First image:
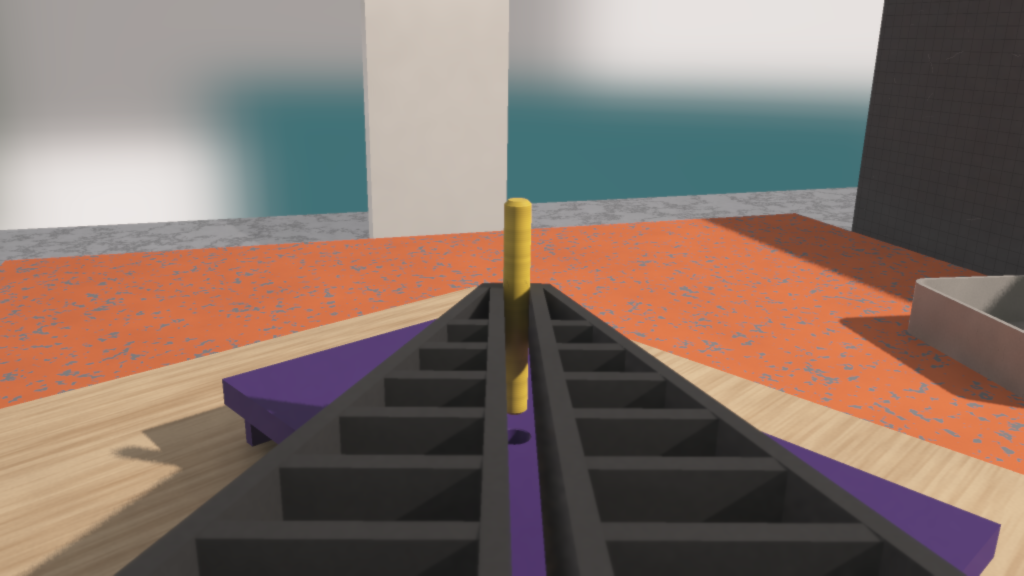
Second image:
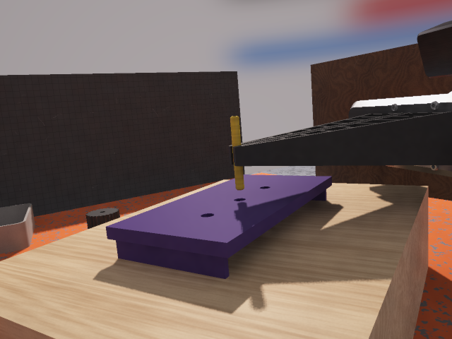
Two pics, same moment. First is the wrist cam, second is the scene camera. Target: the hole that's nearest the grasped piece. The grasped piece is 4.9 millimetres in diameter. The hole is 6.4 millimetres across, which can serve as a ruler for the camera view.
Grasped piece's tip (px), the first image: (514, 411)
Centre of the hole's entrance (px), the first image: (513, 436)
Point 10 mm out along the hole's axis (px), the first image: (514, 389)
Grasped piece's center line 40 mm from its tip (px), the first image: (517, 206)
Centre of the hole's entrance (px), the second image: (239, 199)
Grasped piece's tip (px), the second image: (240, 189)
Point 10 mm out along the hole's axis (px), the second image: (238, 182)
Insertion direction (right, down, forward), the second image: [0.08, 0.99, 0.15]
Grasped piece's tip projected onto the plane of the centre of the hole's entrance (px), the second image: (240, 199)
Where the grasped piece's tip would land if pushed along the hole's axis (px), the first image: (513, 437)
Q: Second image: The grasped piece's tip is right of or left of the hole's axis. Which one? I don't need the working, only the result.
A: Right
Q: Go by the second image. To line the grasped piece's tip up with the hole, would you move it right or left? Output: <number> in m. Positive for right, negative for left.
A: -0.0006
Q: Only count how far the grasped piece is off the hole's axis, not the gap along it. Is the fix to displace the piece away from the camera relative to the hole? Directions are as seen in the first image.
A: Yes
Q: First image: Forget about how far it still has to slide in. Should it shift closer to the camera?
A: No
